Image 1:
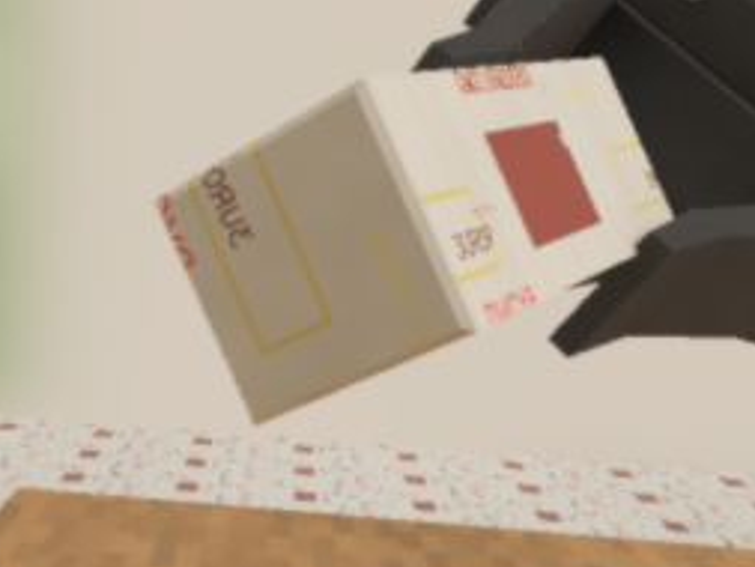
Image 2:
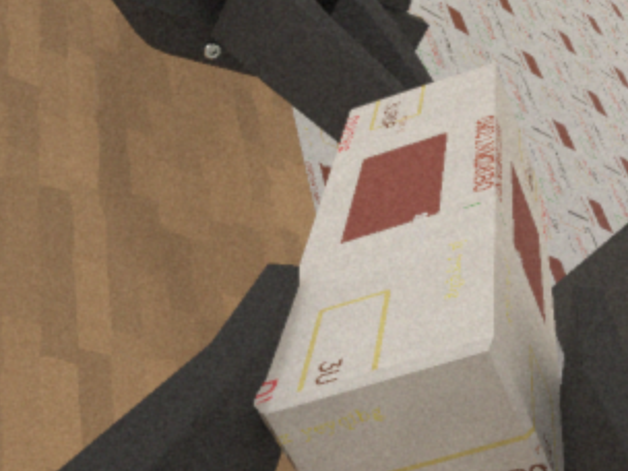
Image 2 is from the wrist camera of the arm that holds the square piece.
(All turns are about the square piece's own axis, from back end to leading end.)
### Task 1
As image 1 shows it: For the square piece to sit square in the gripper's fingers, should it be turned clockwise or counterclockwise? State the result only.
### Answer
Counterclockwise
